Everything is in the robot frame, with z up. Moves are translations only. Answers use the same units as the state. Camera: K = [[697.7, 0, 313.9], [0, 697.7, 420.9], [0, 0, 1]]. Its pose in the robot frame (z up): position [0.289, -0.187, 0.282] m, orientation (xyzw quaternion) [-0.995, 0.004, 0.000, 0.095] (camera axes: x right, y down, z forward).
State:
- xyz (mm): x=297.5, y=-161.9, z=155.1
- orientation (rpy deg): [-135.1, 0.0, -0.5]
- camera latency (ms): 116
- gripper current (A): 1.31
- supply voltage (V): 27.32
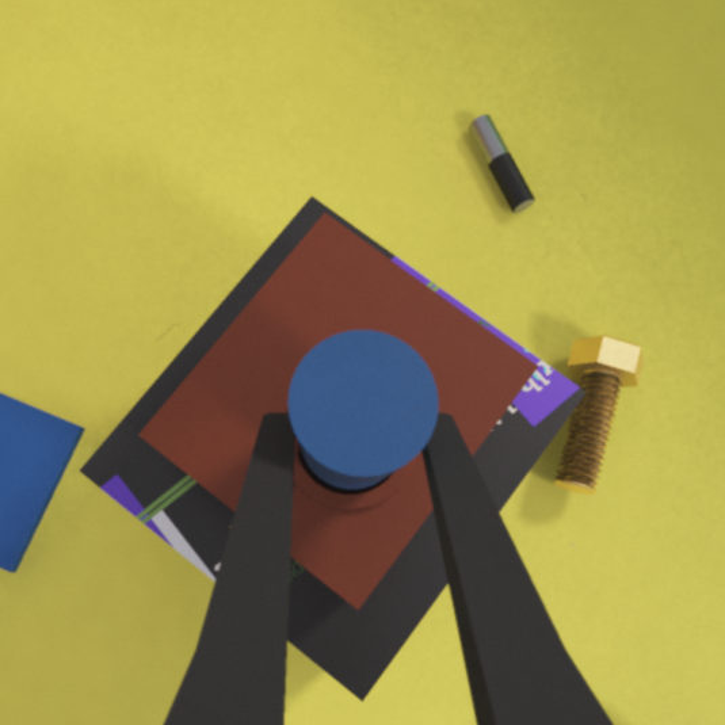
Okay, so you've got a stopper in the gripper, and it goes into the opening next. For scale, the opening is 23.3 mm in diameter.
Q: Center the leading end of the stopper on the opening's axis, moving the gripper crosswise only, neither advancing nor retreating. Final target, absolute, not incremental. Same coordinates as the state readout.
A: x=297.3, y=-161.8, z=155.1
